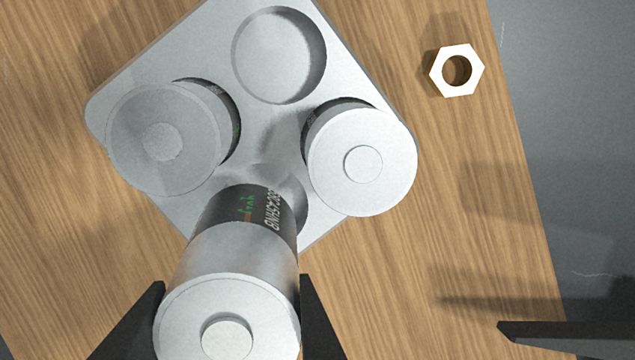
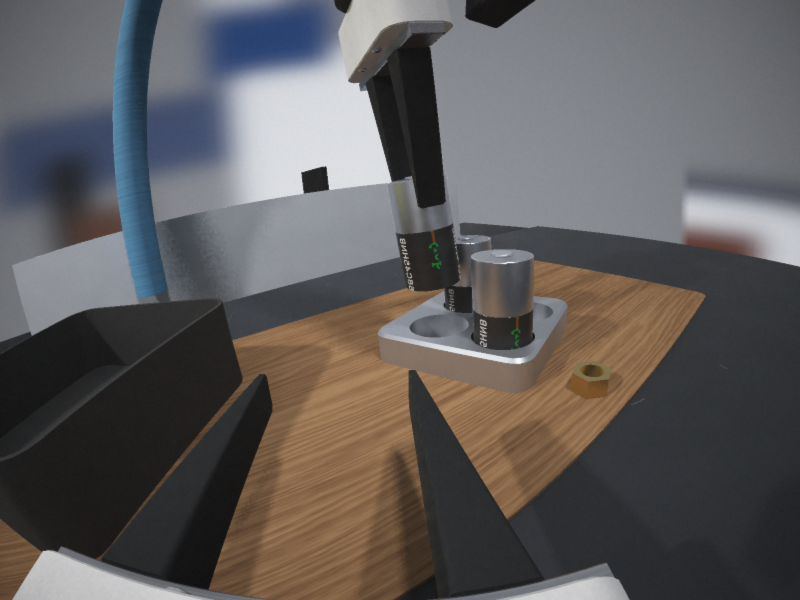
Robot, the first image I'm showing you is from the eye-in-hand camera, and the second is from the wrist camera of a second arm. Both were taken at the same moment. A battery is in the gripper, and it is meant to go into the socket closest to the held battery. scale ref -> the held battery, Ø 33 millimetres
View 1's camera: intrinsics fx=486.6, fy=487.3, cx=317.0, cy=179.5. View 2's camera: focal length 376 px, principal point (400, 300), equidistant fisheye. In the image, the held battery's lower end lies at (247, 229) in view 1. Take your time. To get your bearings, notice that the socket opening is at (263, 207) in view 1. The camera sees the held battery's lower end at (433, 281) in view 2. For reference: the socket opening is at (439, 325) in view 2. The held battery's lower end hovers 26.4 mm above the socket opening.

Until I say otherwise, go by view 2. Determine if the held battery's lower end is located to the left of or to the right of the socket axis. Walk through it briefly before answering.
Leading end at (433, 281), socket at (439, 325)
Gap along the axis ≈ 26.4 mm
Pushed straight in, it lands at (436, 323)
Its miss has a component of 2.5 px to the left
Scale that way ≈ 1.65 px/mm
Offset = 2.5 / 1.65 = 1.5 mm
So: Left
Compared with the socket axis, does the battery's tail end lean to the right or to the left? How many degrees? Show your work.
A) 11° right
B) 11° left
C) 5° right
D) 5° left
Leading end at (433, 281)
30 mm back along its center line: (425, 231)
If it were straight, that would be at (429, 231)
The difference has a component of 4.6 px to the left
At about 1.76 px/mm, that's 4.6 / 1.76 = 2.6 mm
Its tail end leans asin(2.6 / 30) = 5° that way, so its leading end points to the right
So: D
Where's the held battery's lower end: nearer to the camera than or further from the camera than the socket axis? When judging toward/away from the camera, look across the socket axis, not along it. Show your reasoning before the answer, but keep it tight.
View 2: leading end at (433, 281), socket at (439, 325)
View 1: leading end at (247, 229), socket at (263, 207)
Let g be the gap along the axis, d the offset away from view 2's camera, and s the offset to the right in view 2
s ≈ -1.5 mm
In view 2 it looks 25.7 mm out along the axis: 0.92 g + 0.38 d = 25.7
In view 1 it looks -3.6 mm across the axis (right is positive): -0.99 d + 0.13 s = -3.6
Solving: g = 26.5 mm, d = 3.4 mm
So: Further
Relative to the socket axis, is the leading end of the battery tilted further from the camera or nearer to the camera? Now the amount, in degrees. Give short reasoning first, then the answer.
If it were straight, the battery would be seen about 74° from end-on
It's seen about 72° from end-on
Its tail end leans 74 - 72 = 2° nearer to the camera, so its leading end points further from the camera
So: Further, 2°
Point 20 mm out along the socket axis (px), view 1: (260, 222)
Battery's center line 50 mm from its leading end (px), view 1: (232, 311)
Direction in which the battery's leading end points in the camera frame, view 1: [-0.06, -0.30, 0.95]
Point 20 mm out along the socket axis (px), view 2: (436, 293)
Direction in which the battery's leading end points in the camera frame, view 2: [0.18, 0.92, 0.34]
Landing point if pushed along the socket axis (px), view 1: (253, 208)
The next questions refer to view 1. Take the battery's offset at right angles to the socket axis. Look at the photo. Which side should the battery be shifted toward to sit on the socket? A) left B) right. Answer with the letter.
B
